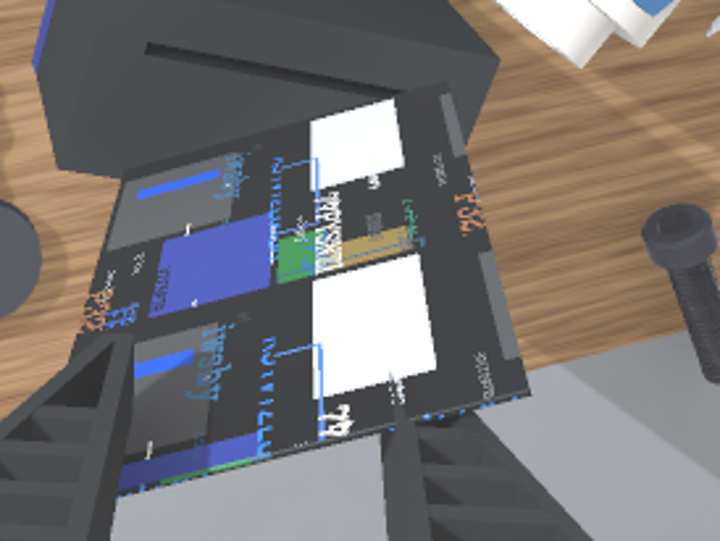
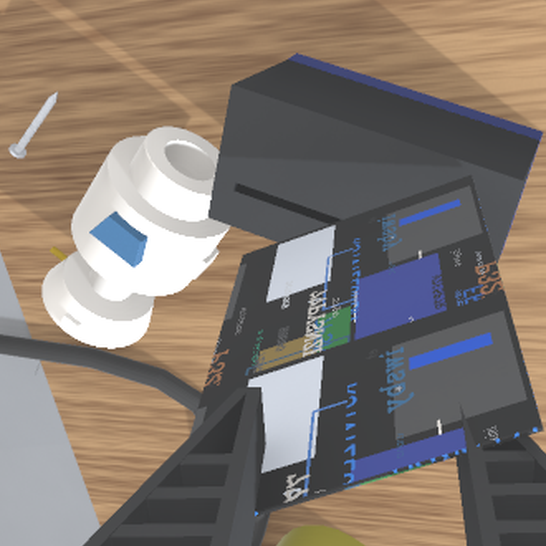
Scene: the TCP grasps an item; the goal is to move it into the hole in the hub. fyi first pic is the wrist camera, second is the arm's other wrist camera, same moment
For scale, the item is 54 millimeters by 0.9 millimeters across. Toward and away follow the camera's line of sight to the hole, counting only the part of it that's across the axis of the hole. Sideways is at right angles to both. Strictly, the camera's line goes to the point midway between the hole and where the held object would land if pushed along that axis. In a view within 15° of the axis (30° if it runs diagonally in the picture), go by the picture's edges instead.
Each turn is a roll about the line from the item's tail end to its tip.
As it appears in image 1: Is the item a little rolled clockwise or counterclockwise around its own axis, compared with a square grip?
Counterclockwise

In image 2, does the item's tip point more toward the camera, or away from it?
Away

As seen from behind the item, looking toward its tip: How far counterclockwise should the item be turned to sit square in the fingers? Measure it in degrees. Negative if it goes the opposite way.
-20

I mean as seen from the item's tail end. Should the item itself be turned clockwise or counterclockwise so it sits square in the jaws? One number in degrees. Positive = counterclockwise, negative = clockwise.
-20

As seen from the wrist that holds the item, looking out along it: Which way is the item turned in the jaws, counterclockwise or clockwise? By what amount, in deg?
20 degrees counterclockwise
